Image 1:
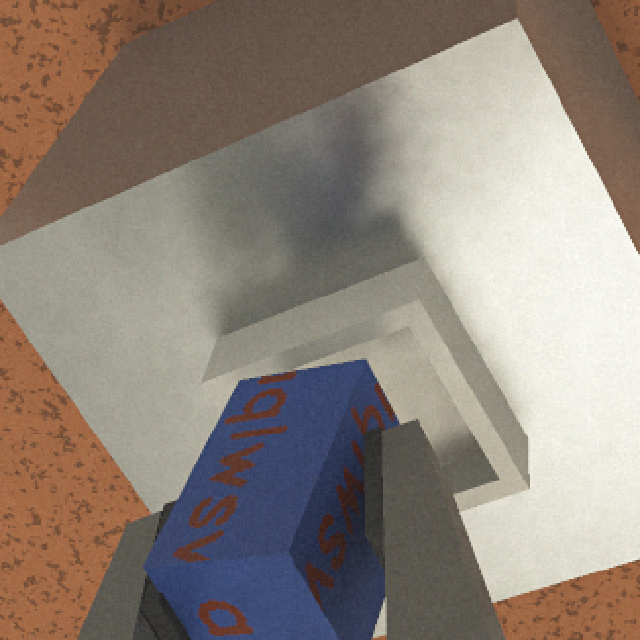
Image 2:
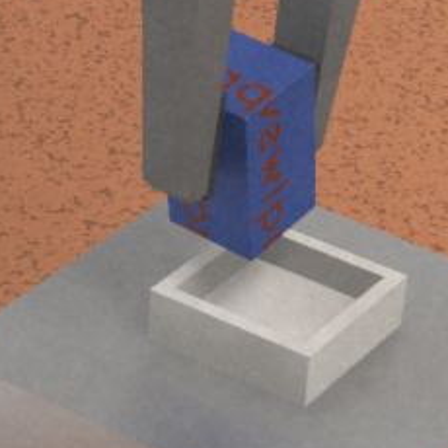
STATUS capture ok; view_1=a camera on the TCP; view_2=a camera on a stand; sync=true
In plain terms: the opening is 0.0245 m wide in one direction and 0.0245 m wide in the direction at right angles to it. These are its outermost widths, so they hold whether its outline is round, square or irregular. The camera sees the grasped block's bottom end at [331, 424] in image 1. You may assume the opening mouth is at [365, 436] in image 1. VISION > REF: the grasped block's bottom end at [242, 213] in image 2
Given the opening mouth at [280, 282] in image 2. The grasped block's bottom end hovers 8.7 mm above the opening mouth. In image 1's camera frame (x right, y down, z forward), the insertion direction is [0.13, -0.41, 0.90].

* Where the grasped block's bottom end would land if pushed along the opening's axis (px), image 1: [340, 378]
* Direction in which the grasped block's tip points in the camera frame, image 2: [0.02, 0.67, 0.74]
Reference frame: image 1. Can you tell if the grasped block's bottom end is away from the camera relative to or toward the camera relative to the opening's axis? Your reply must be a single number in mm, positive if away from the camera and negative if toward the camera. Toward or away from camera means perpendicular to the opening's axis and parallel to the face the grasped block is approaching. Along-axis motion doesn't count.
-7.8
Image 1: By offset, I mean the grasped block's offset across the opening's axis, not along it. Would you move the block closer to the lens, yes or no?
No
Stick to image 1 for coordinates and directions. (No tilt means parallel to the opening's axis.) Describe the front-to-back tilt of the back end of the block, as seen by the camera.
Leaning away from the camera
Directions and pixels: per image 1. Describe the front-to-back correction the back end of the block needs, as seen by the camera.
Leaning toward the camera
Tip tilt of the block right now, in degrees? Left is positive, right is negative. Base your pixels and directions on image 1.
-8.4°
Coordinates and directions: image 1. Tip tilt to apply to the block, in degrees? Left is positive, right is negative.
+8.4°
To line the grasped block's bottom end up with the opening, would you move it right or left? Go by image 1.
Right
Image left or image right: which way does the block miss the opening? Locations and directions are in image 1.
Image left
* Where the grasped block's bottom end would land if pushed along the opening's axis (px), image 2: [239, 260]
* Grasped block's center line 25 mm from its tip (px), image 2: [237, 85]
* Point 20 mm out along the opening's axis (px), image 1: [346, 554]
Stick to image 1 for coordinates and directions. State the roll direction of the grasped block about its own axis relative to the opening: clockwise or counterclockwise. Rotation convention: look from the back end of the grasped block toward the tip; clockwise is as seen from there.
Clockwise
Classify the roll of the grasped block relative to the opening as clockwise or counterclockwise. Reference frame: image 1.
Clockwise
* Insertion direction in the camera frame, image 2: [-0.08, 0.79, 0.61]
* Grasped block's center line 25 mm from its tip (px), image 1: [259, 600]
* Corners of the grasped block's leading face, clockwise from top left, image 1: [239, 379], [366, 357], [425, 470], [299, 485]
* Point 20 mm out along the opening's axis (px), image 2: [290, 172]
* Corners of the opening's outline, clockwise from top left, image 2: [173, 288], [258, 226], [384, 277], [304, 343]
